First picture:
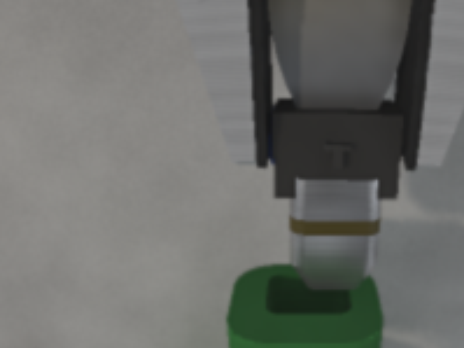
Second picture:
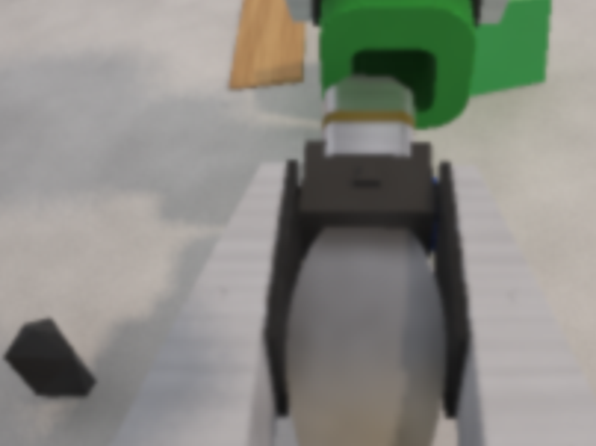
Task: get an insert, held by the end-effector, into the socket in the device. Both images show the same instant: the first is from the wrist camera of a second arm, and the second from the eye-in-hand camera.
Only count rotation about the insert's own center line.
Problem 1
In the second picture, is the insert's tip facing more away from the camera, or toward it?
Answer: Away
